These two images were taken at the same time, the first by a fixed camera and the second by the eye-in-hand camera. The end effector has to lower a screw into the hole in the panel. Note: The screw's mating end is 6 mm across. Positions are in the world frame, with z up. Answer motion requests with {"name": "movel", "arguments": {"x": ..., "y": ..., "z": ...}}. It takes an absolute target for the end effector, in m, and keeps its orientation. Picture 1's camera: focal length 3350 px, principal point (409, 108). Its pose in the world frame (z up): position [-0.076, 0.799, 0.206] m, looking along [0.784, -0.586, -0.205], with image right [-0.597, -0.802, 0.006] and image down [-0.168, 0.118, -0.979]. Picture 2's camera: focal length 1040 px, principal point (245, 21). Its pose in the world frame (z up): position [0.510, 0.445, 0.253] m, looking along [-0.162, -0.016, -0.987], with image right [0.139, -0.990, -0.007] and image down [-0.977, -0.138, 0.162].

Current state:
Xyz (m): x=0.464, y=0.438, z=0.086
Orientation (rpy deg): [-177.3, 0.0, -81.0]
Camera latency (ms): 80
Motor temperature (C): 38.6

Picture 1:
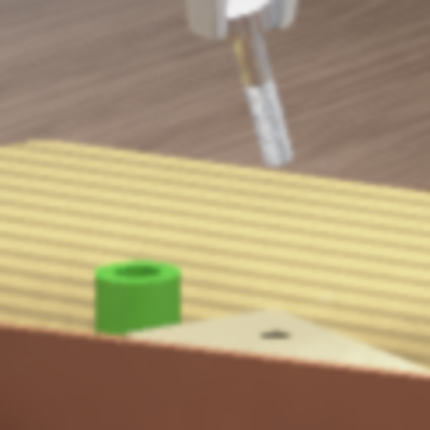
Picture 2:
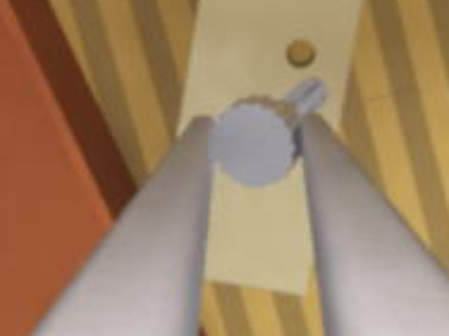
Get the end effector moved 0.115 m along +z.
{"name": "movel", "arguments": {"x": 0.464, "y": 0.438, "z": 0.201}}
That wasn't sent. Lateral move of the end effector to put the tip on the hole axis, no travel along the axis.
{"name": "movel", "arguments": {"x": 0.464, "y": 0.439, "z": 0.086}}
